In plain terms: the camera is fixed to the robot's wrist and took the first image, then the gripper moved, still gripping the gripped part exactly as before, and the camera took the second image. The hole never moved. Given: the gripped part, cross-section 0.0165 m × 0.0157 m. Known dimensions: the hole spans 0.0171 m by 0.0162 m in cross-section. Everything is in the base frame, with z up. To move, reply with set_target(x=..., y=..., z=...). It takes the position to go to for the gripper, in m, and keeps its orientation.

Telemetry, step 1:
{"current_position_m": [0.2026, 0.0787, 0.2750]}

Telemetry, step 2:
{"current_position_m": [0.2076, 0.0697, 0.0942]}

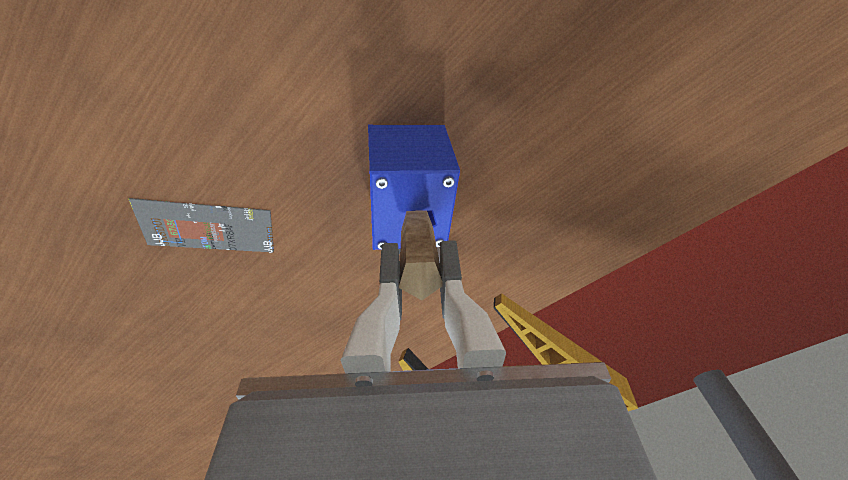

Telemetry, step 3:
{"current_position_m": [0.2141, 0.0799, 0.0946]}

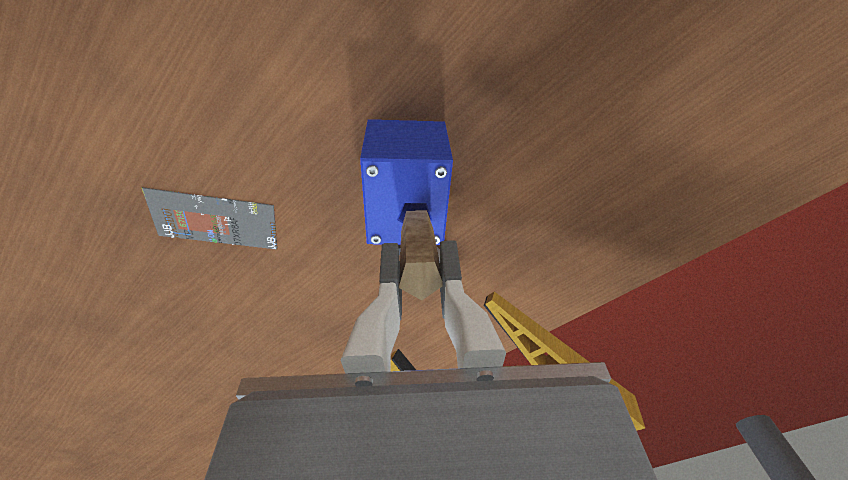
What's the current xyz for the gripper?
[0.2141, 0.0799, 0.0946]
